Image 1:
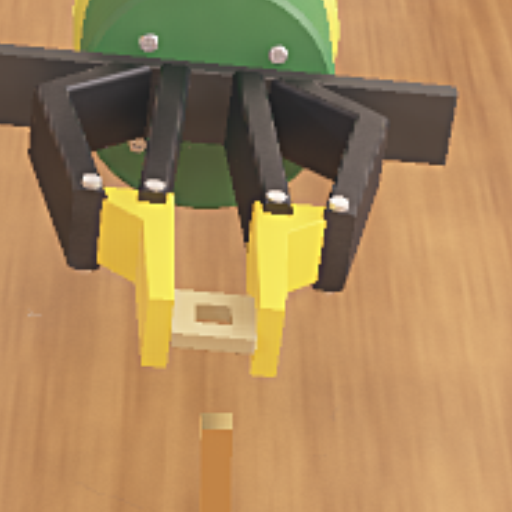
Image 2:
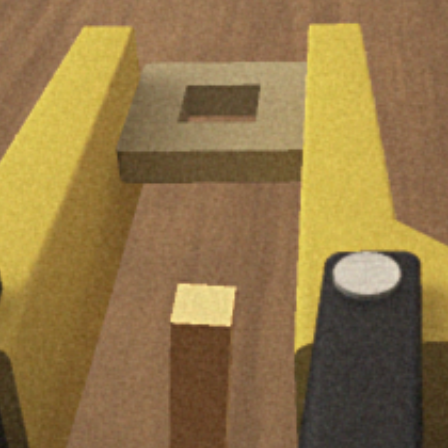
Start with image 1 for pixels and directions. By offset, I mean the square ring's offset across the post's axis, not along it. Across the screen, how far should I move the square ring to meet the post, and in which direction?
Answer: 2 mm to the right
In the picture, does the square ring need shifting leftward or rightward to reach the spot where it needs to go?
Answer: It needs shifting rightward.
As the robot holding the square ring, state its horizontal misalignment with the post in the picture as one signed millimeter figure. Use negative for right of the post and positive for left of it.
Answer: +2 mm
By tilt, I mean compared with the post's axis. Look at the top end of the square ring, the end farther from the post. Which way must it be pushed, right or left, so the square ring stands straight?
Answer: Left
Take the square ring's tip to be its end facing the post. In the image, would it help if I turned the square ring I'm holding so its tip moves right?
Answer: Yes
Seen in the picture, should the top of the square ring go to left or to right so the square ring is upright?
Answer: left
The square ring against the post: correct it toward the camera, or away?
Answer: toward the camera
